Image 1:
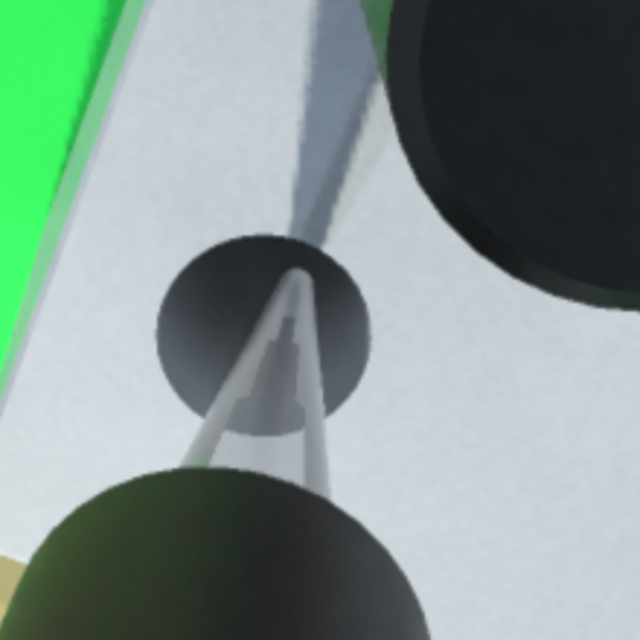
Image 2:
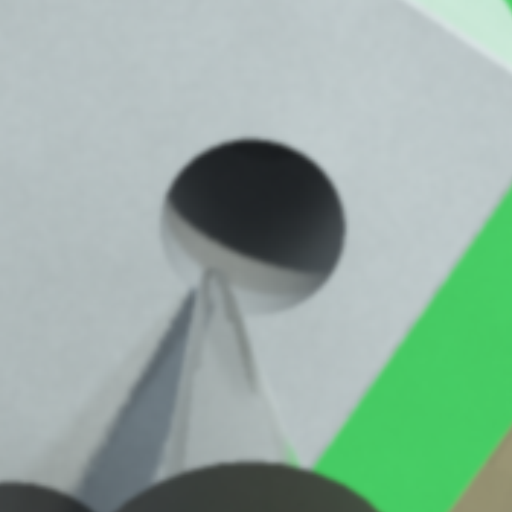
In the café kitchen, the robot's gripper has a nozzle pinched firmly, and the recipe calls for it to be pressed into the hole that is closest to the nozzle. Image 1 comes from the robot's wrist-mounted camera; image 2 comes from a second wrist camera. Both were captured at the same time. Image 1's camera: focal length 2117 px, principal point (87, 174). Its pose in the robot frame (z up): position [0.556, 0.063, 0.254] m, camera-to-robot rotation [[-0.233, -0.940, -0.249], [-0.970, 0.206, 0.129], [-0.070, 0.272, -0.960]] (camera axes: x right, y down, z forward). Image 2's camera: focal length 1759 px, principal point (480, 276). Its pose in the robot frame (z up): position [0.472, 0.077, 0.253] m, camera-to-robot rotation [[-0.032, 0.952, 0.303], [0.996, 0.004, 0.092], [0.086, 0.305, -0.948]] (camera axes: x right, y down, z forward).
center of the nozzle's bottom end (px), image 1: (296, 284)
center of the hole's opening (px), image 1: (263, 336)
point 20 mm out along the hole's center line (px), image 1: (267, 461)
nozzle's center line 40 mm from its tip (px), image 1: (238, 560)
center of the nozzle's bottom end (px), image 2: (213, 280)
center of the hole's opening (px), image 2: (253, 228)
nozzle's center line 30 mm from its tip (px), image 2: (228, 450)
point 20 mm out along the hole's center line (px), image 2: (242, 315)
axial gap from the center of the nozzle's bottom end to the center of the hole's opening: 2 mm
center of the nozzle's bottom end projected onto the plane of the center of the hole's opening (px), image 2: (215, 273)
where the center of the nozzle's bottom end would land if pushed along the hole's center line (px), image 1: (295, 276)

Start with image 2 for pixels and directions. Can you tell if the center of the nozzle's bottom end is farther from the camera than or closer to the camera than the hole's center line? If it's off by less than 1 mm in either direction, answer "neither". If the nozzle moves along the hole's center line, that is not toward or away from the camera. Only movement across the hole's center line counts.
farther

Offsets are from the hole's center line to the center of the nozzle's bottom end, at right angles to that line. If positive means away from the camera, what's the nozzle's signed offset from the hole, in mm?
+4 mm

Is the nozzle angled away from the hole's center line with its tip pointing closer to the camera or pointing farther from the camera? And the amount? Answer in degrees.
closer, 1°

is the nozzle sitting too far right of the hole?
no

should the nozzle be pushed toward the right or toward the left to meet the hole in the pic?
toward the right

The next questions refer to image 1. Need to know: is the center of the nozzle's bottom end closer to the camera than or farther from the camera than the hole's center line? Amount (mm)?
closer, 4 mm

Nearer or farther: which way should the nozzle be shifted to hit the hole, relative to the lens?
Farther
